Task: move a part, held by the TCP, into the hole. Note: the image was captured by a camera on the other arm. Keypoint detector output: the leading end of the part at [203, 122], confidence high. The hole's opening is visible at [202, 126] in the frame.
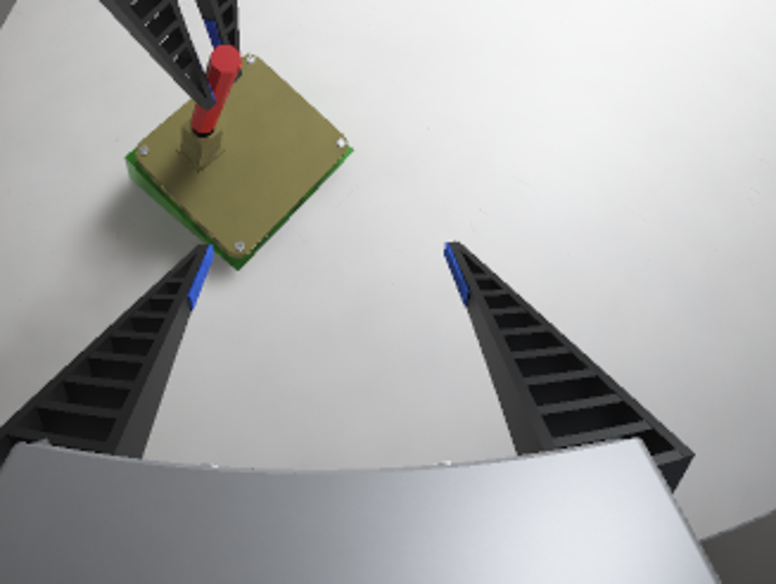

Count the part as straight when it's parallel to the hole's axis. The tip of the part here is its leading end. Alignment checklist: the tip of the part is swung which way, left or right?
left
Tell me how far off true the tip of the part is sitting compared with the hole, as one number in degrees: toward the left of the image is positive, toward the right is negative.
5°
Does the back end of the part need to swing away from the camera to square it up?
Yes
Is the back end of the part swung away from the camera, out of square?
No
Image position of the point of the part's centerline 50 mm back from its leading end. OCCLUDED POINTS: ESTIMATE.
[219, 76]
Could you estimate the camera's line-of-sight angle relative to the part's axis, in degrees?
22 degrees
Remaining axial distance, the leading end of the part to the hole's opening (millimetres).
Unclear from this far: about 0 to 16 mm. A closer look would settle it.
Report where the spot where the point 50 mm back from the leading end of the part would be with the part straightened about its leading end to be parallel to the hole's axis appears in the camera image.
[210, 69]
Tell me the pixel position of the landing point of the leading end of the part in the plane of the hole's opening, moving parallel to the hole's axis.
[202, 126]
